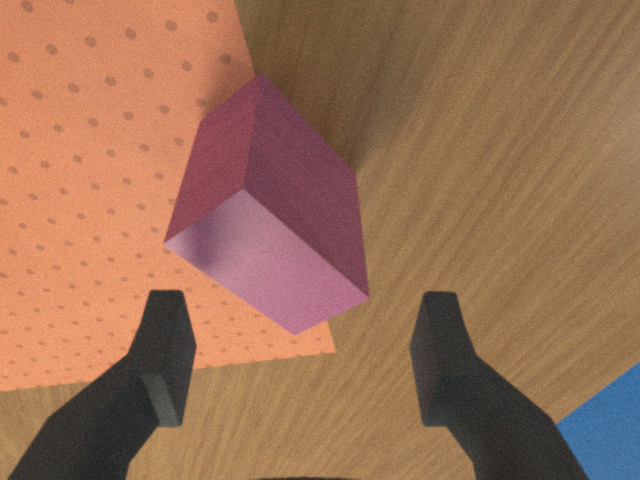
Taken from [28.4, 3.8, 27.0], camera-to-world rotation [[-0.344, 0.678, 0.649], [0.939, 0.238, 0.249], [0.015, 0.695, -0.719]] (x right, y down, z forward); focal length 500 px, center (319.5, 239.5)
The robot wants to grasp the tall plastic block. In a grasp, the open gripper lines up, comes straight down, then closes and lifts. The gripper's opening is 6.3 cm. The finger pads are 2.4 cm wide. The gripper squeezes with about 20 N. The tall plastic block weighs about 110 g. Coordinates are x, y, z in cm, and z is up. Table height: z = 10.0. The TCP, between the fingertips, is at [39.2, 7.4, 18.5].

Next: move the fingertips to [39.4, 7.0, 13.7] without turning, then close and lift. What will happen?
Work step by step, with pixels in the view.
Open fingertips: [201, 209] and [381, 211]
Their height above the table: 3.7 cm
Way in: a finger hits the tall plastic block at [180, 255].
Answer: A finger hits the tall plastic block on the way in.
